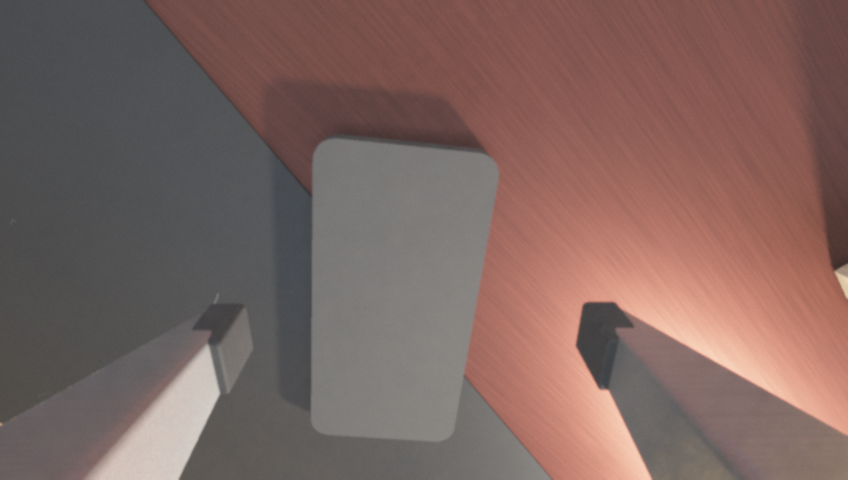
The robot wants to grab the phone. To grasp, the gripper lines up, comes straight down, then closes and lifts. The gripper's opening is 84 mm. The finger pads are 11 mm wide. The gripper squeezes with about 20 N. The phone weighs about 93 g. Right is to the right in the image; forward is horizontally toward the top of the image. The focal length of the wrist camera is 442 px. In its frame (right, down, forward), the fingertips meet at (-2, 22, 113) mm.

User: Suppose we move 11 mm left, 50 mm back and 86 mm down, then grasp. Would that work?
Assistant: Yes.

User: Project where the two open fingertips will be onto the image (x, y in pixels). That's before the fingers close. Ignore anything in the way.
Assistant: (305, 311) and (481, 310)
